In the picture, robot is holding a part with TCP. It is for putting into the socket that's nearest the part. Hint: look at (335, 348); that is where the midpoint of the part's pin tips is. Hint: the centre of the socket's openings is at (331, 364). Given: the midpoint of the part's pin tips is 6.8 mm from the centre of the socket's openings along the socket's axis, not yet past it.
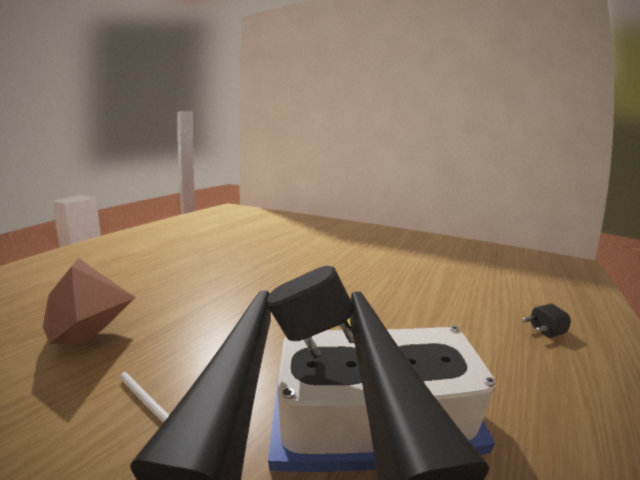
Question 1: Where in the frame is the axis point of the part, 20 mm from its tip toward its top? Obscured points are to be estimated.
(317, 316)
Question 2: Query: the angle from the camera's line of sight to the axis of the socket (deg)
53
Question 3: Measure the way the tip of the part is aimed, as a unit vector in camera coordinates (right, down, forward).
[0.43, 0.87, 0.26]
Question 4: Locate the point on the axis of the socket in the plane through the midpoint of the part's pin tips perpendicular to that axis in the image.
(332, 353)
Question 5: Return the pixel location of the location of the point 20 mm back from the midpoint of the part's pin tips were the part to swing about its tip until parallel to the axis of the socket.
(337, 313)
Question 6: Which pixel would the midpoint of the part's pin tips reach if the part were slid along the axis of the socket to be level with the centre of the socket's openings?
(334, 359)
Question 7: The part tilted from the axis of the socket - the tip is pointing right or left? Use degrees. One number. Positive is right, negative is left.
27
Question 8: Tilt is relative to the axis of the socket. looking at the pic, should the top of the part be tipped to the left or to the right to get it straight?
right
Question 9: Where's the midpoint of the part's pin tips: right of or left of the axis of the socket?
Right
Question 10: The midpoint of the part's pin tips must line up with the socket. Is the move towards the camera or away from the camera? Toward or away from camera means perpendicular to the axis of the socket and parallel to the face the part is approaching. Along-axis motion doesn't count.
Towards
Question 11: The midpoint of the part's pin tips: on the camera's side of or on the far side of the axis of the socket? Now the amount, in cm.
0.4 cm to the far side
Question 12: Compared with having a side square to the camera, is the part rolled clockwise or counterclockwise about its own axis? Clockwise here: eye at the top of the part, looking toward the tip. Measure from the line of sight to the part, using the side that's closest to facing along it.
Clockwise
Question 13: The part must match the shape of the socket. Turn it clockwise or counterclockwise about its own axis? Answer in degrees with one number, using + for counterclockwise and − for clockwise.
0
